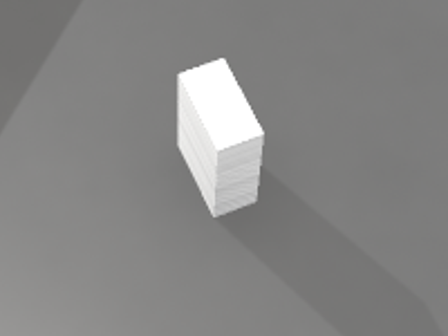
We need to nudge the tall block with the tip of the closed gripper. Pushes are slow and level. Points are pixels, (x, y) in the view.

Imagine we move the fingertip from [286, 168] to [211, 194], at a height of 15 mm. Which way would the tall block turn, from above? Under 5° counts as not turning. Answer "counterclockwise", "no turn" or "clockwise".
clockwise

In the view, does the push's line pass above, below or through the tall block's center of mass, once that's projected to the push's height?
Below it

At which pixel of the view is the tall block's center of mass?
[218, 139]

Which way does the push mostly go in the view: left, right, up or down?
left
